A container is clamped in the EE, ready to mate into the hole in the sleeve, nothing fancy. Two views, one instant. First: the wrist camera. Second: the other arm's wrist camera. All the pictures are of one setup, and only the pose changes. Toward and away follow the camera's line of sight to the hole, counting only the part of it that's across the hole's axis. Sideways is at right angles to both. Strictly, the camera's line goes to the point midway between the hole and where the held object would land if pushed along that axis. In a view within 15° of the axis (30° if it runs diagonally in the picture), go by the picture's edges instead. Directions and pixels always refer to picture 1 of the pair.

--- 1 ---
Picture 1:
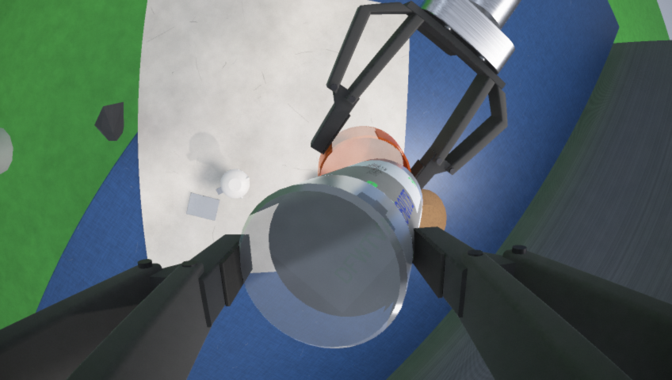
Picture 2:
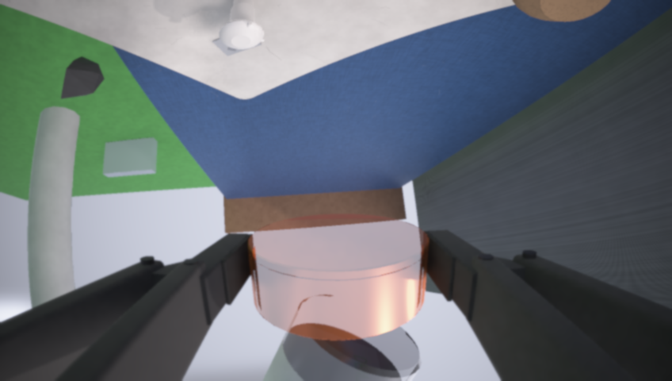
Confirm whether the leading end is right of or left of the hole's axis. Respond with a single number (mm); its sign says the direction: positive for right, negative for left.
5.7
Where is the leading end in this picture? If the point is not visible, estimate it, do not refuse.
[379, 201]
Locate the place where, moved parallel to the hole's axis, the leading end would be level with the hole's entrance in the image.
[375, 189]
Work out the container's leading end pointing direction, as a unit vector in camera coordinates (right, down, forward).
[0.29, -0.15, 0.94]

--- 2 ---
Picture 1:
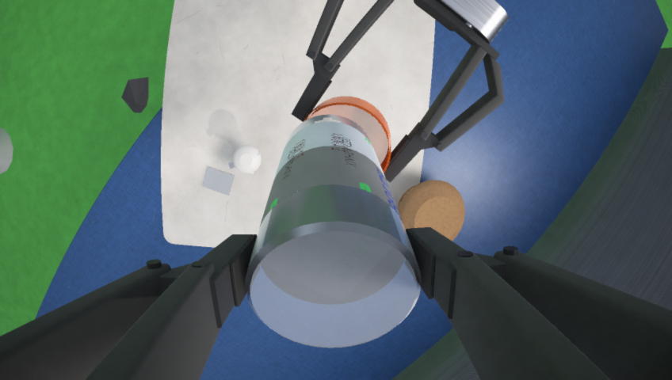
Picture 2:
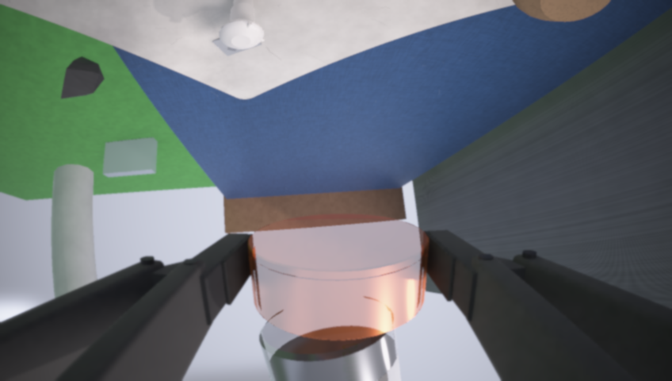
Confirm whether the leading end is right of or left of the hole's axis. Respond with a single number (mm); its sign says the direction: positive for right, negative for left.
-7.1
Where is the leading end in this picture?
[328, 157]
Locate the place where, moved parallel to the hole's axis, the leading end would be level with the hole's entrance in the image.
[332, 149]
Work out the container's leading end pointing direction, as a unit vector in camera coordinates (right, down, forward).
[-0.03, -0.46, 0.89]

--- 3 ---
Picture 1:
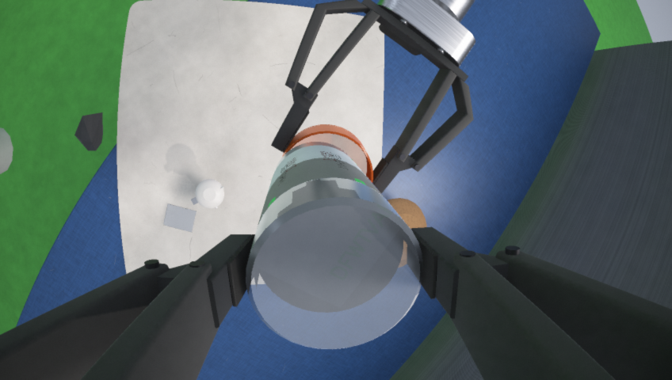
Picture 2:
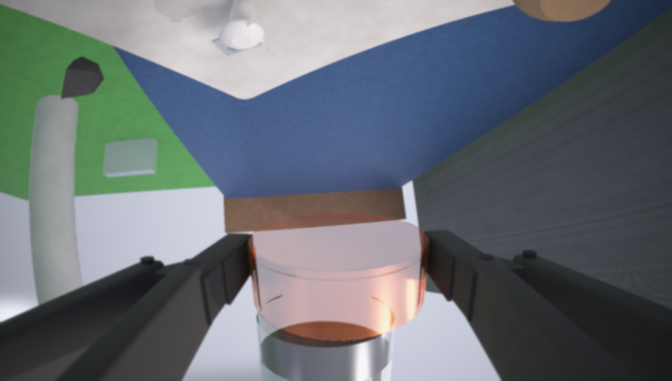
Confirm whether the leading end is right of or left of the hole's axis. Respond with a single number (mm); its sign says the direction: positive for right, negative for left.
-7.3
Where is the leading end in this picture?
[315, 184]
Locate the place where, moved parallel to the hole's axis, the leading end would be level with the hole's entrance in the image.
[315, 178]
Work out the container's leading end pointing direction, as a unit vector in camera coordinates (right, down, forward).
[-0.11, -0.27, 0.96]

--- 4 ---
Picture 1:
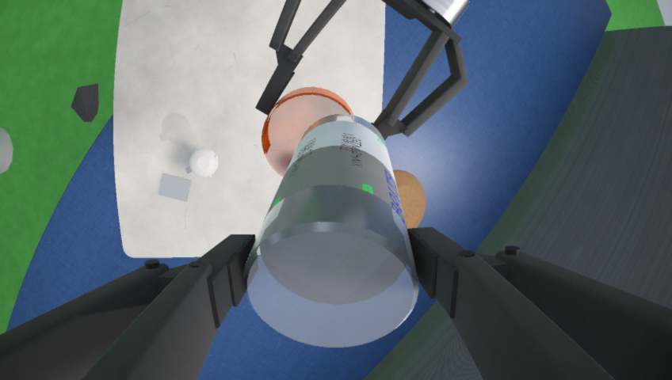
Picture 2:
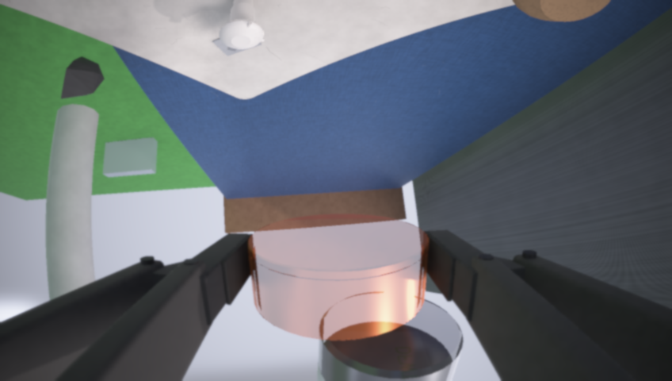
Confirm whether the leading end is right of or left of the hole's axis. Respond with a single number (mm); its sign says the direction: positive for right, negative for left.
21.8
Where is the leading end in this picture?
[342, 156]
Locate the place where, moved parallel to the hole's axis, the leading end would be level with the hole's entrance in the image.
[341, 149]
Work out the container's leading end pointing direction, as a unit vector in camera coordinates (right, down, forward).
[0.05, -0.46, 0.89]

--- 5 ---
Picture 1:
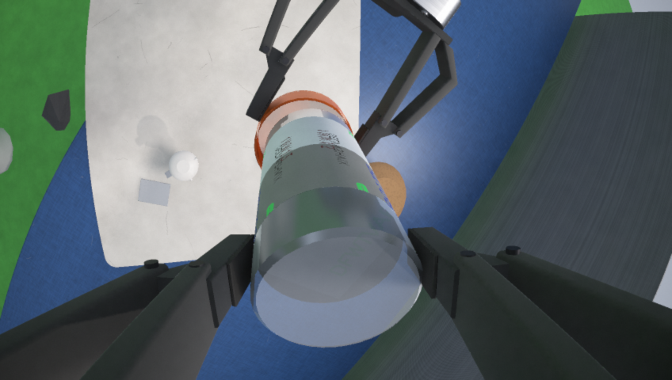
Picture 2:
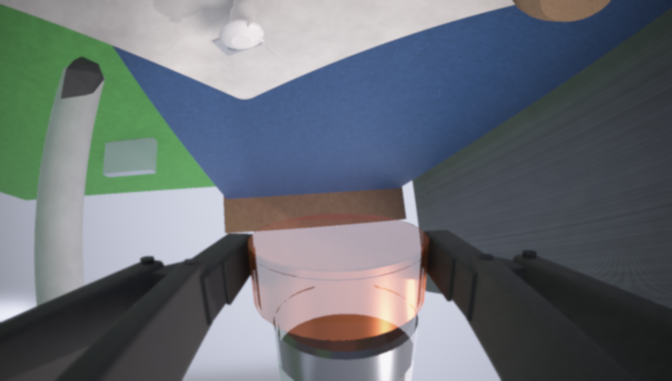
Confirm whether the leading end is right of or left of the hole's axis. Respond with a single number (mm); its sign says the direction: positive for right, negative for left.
3.2
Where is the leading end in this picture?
[310, 151]
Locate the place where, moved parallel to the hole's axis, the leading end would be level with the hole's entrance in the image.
[309, 146]
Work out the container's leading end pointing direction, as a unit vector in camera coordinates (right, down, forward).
[-0.14, -0.49, 0.86]
